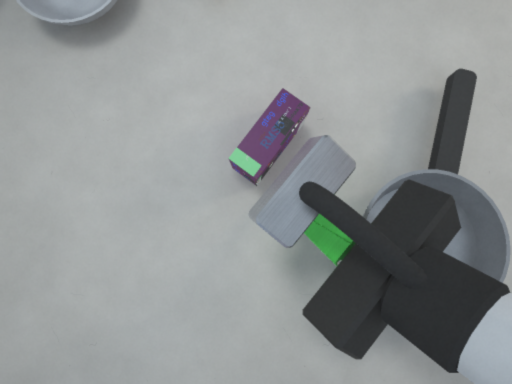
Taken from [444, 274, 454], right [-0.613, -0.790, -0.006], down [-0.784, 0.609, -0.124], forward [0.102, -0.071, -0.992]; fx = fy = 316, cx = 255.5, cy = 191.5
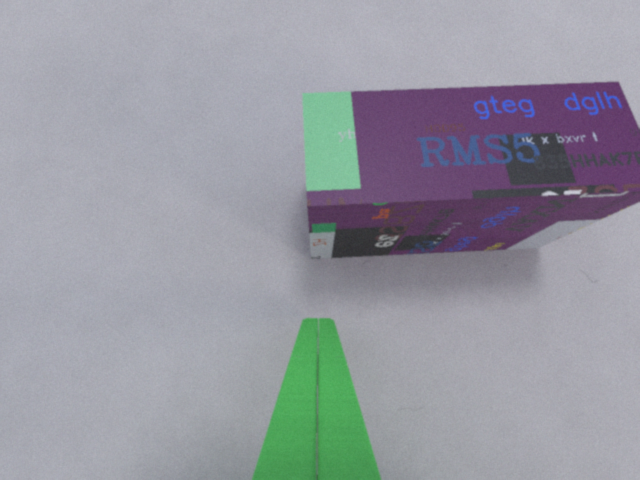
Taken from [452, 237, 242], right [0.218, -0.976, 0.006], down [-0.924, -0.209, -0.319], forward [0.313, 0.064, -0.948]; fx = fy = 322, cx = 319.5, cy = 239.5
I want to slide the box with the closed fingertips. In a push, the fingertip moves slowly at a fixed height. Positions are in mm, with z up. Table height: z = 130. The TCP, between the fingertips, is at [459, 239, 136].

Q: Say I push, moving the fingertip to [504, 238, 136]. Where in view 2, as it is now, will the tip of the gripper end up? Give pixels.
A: [347, 199]

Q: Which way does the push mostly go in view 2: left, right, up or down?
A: up

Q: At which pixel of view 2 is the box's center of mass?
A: [440, 184]

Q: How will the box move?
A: It slides, and turns clockwise by about 25° (seen from above).
